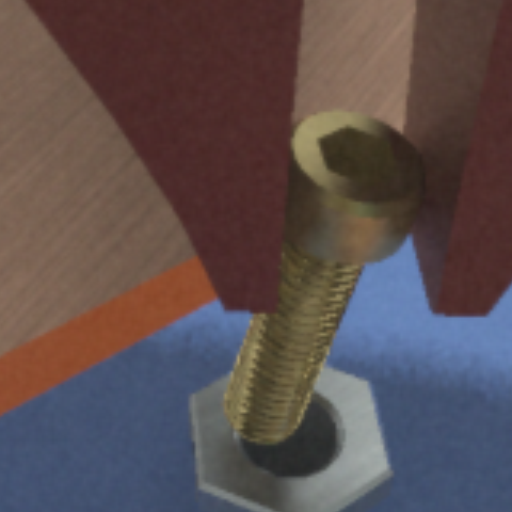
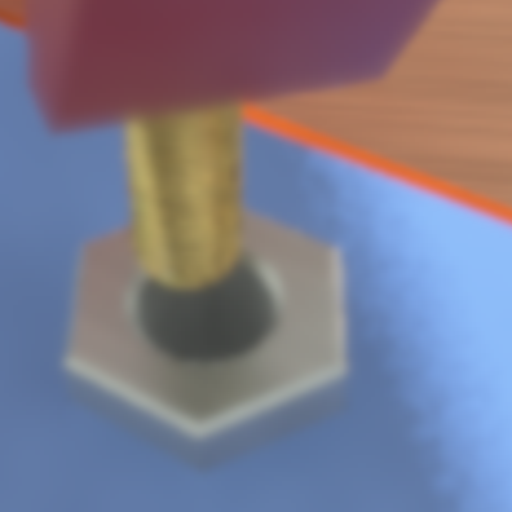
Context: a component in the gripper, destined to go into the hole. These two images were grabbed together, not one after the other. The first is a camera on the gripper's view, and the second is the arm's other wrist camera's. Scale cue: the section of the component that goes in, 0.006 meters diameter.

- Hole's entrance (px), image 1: (289,430)
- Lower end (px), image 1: (260,411)
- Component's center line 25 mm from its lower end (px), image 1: (350,176)
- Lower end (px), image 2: (186,242)
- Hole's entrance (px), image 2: (204,300)
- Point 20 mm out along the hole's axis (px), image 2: (176,14)
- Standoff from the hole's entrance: 2 mm
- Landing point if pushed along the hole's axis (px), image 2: (189,270)
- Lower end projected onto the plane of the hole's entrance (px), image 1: (259,429)

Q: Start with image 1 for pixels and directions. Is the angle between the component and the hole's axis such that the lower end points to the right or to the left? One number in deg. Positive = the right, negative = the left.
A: -10.4

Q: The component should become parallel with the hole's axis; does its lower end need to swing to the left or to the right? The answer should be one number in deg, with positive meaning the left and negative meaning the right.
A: -10.4

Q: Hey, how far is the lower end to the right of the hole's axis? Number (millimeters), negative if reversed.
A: -2

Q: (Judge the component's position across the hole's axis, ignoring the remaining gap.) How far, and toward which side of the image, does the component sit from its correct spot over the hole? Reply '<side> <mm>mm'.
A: left 2mm
